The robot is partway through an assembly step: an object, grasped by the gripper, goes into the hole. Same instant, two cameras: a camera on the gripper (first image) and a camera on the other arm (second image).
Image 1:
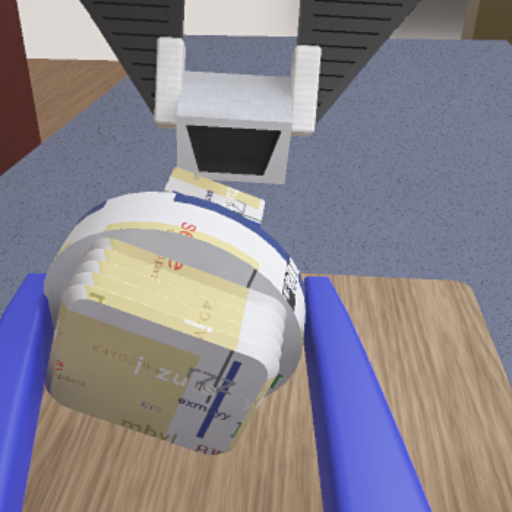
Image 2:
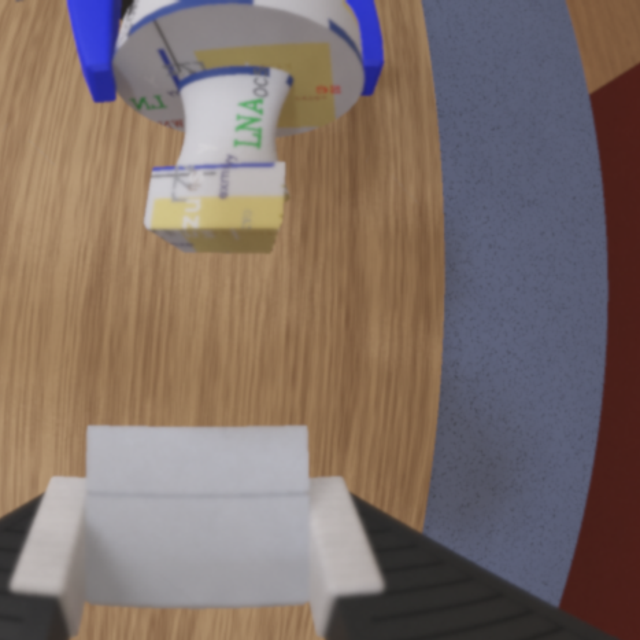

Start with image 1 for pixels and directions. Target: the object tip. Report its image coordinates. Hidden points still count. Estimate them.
[213, 203]

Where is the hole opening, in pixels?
[232, 151]

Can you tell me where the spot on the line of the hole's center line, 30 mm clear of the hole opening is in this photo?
[226, 225]

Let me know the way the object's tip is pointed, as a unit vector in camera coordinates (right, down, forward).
[0.16, -0.66, 0.73]

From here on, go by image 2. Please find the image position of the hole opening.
[197, 433]

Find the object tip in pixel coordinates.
[218, 241]

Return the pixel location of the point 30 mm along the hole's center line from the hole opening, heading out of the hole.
[197, 247]

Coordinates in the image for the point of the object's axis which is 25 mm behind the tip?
[232, 109]

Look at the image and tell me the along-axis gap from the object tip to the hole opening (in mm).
29

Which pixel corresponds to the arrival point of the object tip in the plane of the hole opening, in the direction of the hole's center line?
[221, 430]

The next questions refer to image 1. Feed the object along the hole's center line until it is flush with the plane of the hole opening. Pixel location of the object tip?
[220, 133]

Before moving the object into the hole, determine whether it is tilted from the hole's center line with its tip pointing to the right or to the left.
Right

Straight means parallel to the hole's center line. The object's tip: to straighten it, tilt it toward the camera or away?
Toward, by 6°.

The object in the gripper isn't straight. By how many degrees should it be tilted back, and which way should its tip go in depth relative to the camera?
6°, tip toward the camera

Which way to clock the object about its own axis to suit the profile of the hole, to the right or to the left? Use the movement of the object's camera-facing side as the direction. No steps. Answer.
Left

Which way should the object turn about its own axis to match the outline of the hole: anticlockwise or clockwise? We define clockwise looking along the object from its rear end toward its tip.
Anticlockwise

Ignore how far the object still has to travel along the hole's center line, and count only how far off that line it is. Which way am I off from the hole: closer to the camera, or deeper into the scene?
Closer to the camera.

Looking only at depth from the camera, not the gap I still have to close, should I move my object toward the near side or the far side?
Toward the far side.

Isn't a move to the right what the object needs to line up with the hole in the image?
Yes
